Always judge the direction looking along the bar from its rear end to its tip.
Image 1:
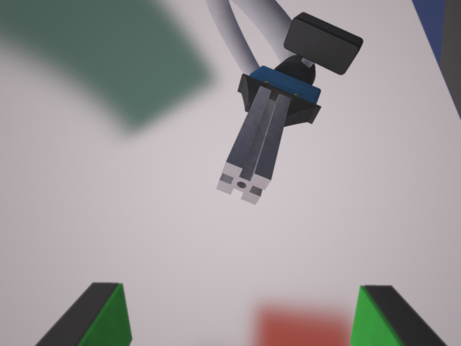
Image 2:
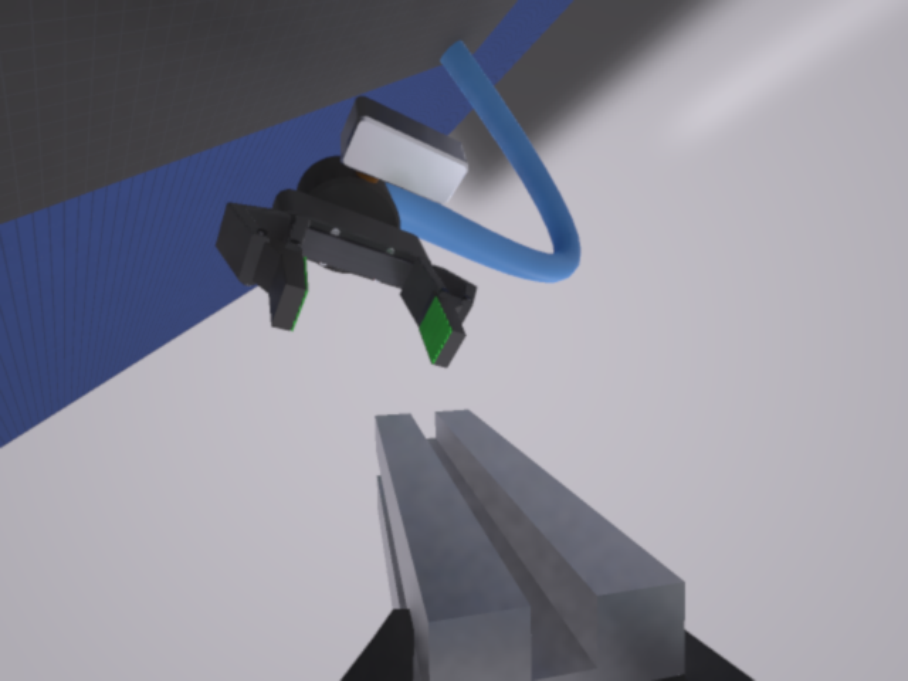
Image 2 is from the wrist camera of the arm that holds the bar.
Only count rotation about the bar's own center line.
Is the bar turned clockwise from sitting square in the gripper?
no
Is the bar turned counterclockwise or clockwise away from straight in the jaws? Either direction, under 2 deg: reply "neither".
counterclockwise
